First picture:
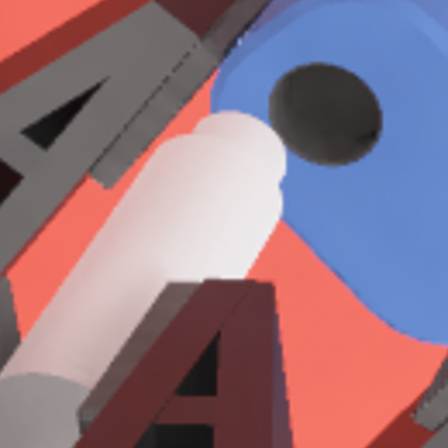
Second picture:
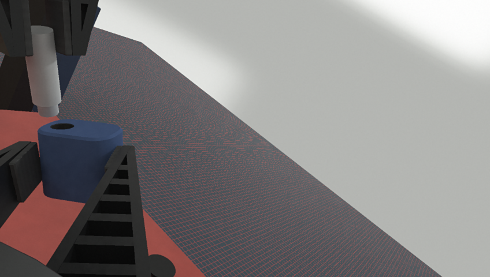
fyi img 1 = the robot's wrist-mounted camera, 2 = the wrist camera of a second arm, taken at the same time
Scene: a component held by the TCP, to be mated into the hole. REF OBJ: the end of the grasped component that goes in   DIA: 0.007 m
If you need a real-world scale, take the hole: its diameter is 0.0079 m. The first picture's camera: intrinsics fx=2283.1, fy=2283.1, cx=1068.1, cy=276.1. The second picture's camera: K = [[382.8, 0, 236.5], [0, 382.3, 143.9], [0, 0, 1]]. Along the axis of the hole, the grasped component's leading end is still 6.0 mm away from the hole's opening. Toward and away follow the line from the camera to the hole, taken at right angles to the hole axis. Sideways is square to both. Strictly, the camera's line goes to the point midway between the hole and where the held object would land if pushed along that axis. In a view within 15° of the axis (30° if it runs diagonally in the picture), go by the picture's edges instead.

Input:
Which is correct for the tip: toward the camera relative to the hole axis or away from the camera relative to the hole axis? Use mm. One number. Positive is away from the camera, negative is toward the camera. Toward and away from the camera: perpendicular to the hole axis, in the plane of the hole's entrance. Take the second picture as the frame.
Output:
-2
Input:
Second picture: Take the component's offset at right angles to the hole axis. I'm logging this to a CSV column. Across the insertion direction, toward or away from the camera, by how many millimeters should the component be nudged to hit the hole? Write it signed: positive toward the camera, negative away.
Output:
-2
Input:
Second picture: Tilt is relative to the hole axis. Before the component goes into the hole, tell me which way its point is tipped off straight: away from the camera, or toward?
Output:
Away
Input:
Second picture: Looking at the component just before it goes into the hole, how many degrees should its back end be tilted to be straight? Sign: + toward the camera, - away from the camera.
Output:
-12.7°
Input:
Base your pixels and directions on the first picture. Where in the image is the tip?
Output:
[241, 149]
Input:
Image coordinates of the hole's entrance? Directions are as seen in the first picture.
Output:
[325, 115]
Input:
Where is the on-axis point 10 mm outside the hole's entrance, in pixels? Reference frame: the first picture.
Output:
[290, 168]
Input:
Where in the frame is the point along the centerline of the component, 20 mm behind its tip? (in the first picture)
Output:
[131, 319]
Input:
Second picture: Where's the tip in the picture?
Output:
[48, 113]
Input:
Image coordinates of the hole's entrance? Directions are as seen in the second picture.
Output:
[62, 126]
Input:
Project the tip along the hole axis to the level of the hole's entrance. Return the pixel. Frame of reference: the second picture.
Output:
[50, 128]
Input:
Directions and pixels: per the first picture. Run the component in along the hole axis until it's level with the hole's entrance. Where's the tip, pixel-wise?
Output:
[263, 118]
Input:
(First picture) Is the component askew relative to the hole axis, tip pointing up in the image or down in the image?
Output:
Up
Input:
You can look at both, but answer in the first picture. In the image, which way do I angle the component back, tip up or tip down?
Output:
Tip down
